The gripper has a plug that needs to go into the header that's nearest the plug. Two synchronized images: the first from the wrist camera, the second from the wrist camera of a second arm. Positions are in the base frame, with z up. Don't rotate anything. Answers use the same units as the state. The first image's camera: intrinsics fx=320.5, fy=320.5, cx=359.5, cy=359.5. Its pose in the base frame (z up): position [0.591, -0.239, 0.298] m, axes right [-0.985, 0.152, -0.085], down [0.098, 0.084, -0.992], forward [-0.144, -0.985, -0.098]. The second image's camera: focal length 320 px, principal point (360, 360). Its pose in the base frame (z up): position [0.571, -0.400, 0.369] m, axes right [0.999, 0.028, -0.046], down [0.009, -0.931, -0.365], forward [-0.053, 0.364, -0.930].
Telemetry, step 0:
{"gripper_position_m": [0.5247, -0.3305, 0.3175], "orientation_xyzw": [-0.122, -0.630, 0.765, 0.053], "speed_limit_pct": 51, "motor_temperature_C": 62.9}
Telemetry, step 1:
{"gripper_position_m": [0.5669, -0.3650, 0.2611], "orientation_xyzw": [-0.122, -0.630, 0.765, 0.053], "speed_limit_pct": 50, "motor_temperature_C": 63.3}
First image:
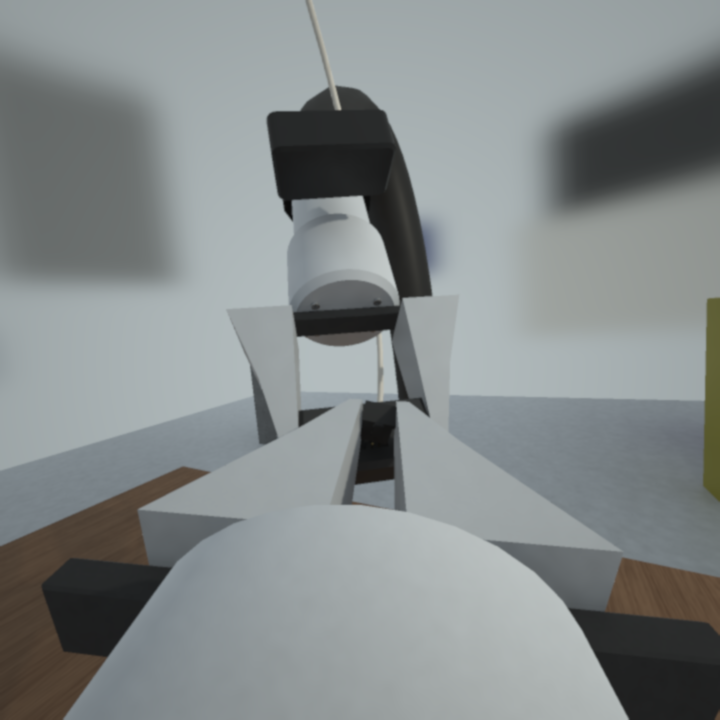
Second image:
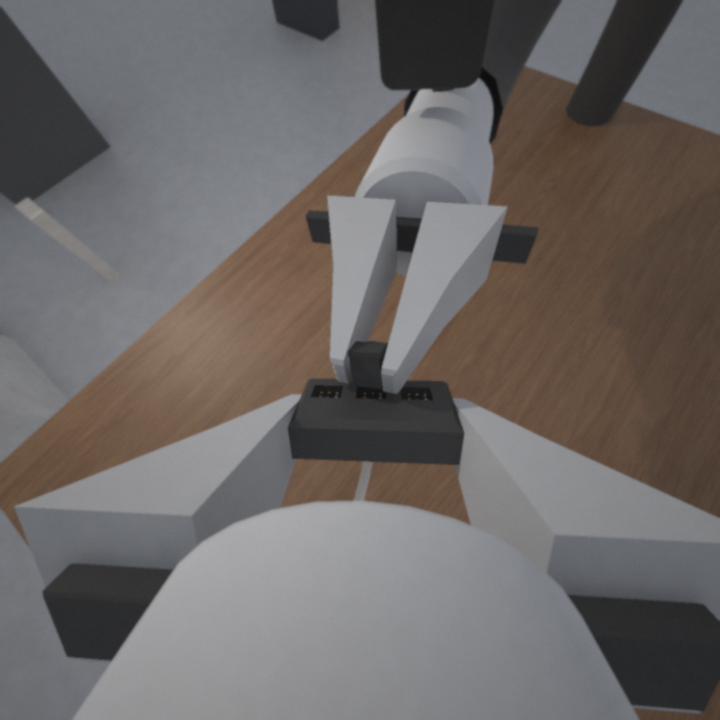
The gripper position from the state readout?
[0.5669, -0.3650, 0.2611]

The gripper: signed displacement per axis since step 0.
[0.0422, -0.0345, -0.0564]

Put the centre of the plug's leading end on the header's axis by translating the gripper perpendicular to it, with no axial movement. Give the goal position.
[0.5669, -0.3650, 0.2611]
